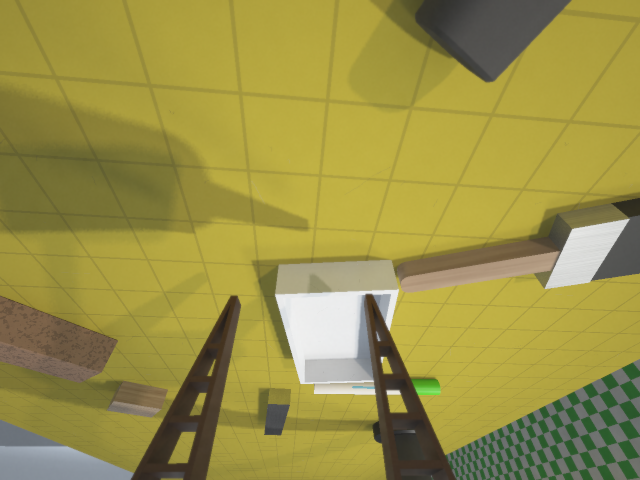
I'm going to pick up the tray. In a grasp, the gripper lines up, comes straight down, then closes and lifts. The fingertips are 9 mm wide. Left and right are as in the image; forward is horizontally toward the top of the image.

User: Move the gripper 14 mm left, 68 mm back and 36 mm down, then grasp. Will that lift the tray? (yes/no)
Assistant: yes

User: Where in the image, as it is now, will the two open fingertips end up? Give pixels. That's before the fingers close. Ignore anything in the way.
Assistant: [247, 311] and [329, 309]
